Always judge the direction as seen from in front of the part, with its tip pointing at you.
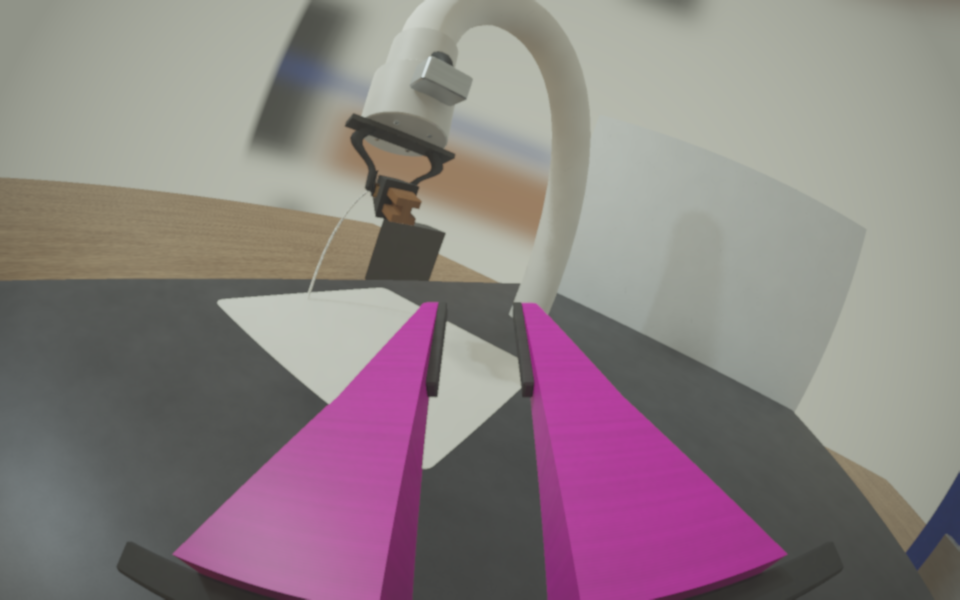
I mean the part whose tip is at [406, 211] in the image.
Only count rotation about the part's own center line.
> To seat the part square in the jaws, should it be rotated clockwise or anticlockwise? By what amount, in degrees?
Clockwise, 6°
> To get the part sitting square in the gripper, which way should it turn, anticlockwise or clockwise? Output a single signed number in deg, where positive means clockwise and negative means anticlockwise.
+6
